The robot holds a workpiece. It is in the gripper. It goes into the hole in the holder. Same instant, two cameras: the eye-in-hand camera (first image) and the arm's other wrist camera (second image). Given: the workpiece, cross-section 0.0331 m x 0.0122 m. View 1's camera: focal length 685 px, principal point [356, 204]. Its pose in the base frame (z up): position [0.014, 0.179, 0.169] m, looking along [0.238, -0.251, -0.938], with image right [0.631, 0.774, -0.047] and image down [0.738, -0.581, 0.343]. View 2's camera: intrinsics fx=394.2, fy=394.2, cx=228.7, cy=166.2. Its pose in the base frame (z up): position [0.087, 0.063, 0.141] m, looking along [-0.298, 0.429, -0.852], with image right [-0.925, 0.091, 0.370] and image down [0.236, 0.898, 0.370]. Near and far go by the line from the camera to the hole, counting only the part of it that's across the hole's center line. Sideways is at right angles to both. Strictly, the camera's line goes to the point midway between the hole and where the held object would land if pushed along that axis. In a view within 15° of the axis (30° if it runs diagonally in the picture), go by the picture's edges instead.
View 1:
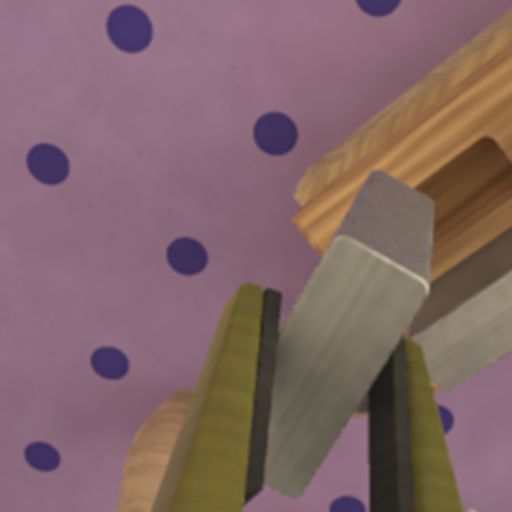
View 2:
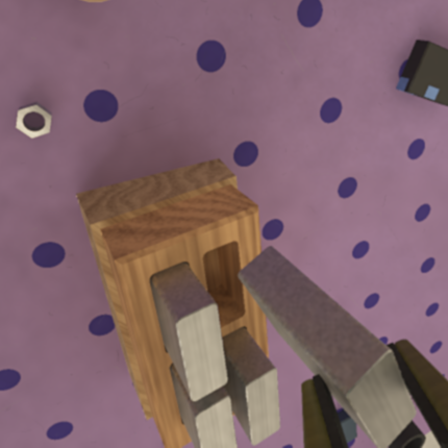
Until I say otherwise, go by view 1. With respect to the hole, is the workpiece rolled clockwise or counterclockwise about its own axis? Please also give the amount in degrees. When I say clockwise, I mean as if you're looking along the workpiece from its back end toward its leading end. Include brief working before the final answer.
Across its leading end, its midline runs from [326, 247] to [388, 283]
Matched to the hole, that would run from [335, 237] to [379, 292]
So it's rolled about 23° counterclockwise
So: counterclockwise, 23 deg

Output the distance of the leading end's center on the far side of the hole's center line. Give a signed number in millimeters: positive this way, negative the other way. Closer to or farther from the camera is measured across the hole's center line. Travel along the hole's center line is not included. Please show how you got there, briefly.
View 1: leading end at [357, 265], hole at [438, 210]
View 2: leading end at [275, 292], hole at [225, 286]
Let g be the gap along the axis, d the offset away from view 1's camera, and s the offset to the right in view 1
s ≈ -12.3 mm
In view 1 it looks 9.9 mm out along the axis: 0.26 g + 0.95 d + 0.17 s = 9.9
In view 2 it looks 10.4 mm out along the axis: 0.73 g - 0.65 d + 0.2 s = 10.4
Solving: g = 23.2 mm, d = 6.3 mm
So: 6.3

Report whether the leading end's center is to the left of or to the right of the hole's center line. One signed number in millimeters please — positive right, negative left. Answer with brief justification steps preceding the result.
Leading end at [357, 265], hole at [438, 210]
Gap along the axis ≈ 23.1 mm
Pushed straight in, it lands at [371, 227]
Its miss has a component of 61.6 px left
Scale that way ≈ 4.99 px/mm
Offset = 61.6 / 4.99 = 12.3 mm
So: -12.3
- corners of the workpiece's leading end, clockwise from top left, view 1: [373, 165], [438, 201], [342, 358], [282, 324]
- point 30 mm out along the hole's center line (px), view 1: [436, 259]
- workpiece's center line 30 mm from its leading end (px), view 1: [328, 341]
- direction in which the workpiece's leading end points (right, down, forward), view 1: [0.13, -0.24, 0.96]
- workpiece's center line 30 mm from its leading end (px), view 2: [353, 372]
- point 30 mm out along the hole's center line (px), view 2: [276, 349]
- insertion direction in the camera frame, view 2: [-0.48, -0.34, 0.81]
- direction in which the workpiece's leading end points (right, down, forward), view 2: [-0.49, -0.34, 0.80]
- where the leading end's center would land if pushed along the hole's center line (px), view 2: [235, 250]
